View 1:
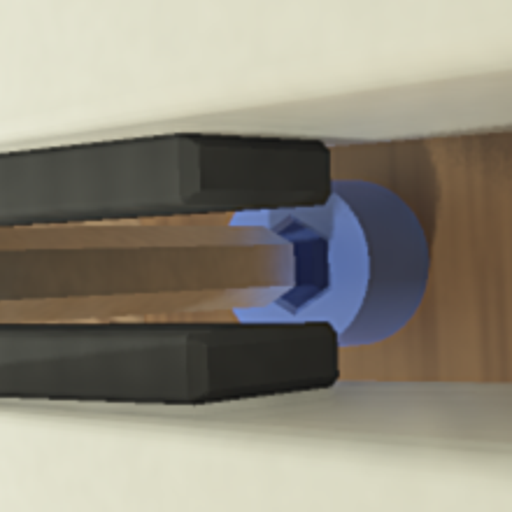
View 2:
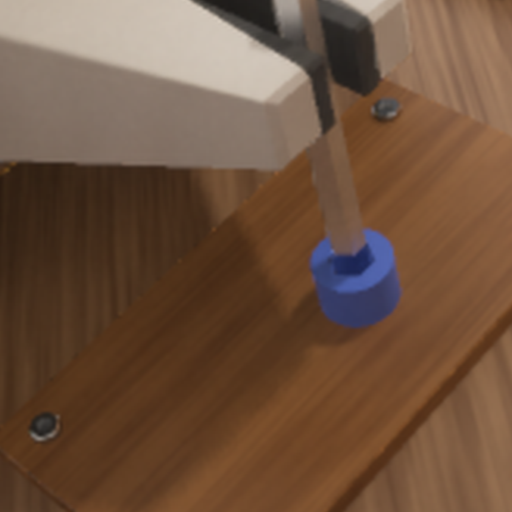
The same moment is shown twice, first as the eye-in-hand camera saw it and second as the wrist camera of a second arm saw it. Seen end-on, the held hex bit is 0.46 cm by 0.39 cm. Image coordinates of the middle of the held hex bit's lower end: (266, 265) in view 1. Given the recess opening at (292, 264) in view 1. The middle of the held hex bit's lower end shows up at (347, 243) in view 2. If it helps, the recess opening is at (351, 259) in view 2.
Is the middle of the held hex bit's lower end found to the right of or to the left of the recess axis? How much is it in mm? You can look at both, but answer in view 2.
0 mm
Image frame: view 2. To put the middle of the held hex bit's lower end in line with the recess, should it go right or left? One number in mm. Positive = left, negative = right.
0
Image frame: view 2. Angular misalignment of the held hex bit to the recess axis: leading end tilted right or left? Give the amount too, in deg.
0 degrees
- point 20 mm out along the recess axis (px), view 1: (58, 273)
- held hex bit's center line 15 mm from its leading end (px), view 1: (91, 272)
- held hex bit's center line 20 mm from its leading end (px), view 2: (318, 115)
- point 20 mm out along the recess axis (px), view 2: (323, 134)
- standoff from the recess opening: 3 mm
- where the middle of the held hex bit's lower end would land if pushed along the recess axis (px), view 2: (351, 259)
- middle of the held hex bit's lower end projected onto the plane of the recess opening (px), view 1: (294, 264)
